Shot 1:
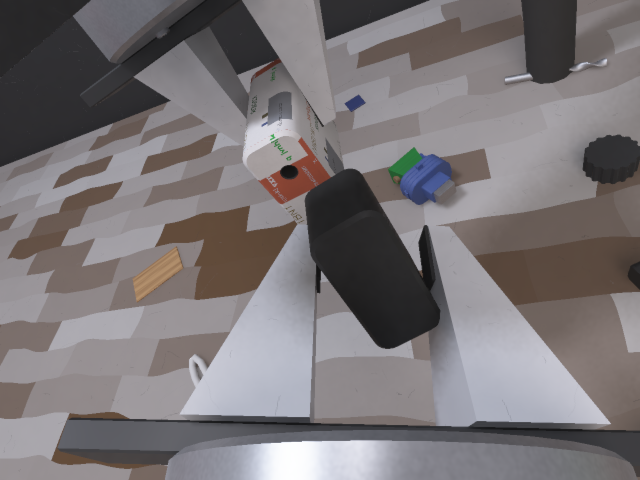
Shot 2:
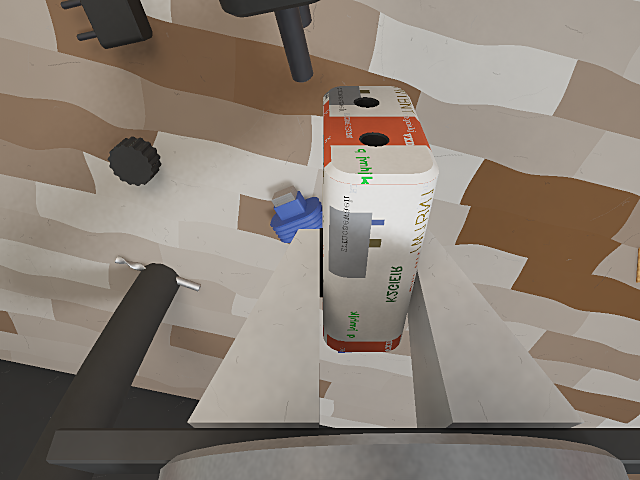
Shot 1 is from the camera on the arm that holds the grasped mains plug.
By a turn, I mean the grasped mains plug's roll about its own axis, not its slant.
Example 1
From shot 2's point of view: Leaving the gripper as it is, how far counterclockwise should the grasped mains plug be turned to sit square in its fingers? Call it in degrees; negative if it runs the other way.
-32
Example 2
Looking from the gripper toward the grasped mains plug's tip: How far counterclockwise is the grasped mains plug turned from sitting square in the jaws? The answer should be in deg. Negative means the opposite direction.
32
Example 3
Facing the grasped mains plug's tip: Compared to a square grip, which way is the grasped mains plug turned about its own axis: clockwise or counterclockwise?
Clockwise
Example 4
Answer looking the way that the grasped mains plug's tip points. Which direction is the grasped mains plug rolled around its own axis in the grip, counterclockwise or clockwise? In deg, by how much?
32° counterclockwise
